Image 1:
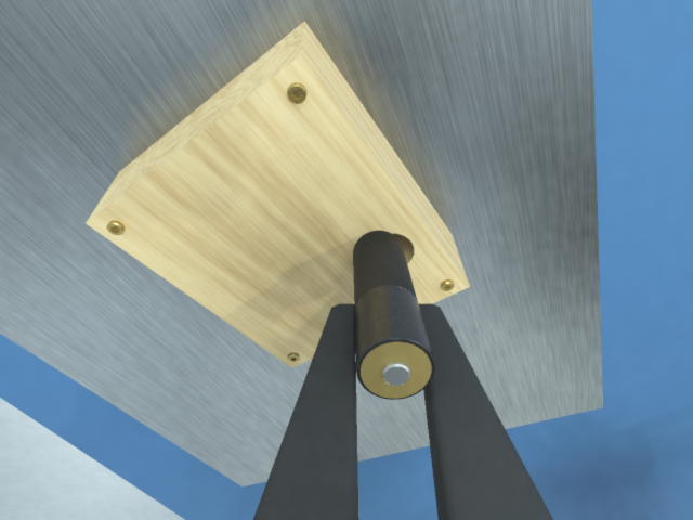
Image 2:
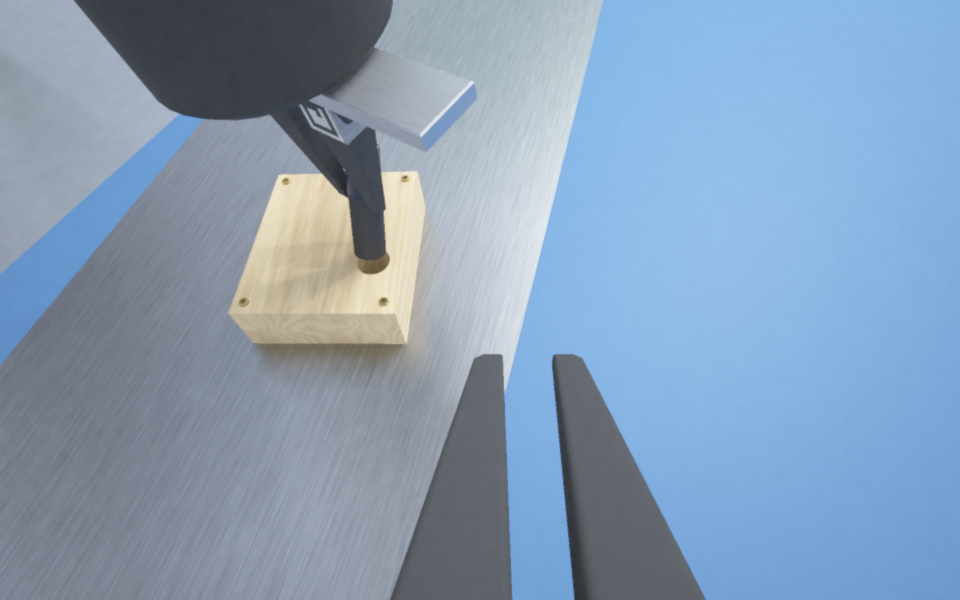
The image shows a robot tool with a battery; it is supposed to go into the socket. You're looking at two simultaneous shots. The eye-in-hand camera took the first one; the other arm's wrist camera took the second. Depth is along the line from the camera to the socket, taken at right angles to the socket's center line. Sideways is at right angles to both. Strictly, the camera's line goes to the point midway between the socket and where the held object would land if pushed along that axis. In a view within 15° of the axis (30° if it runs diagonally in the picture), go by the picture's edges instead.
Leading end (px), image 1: (377, 253)
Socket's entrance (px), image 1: (388, 253)
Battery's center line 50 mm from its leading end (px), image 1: (395, 371)
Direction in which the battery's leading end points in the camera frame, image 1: [0.00, -0.44, 0.90]
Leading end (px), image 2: (370, 251)
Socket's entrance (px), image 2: (373, 261)
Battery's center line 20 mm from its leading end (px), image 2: (367, 213)
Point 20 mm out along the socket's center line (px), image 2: (362, 231)
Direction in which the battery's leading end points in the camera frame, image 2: [-0.07, 0.75, 0.66]
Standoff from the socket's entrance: 2 mm
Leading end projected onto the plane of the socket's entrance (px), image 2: (371, 254)
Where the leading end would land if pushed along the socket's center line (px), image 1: (377, 247)

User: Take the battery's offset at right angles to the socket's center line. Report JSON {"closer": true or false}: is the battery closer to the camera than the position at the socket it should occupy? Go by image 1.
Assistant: {"closer": true}

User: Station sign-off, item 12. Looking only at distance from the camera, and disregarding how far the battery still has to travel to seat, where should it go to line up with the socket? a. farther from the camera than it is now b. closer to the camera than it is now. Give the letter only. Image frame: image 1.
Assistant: a

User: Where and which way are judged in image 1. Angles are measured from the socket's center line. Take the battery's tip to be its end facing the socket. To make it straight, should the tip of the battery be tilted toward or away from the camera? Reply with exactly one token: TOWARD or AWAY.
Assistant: TOWARD

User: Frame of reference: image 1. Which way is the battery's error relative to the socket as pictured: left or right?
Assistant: Left

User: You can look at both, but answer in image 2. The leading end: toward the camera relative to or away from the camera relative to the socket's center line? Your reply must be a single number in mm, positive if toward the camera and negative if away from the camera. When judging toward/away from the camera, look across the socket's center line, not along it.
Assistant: -4

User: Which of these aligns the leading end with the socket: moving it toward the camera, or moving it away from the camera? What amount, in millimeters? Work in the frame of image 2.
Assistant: Toward, 4 mm
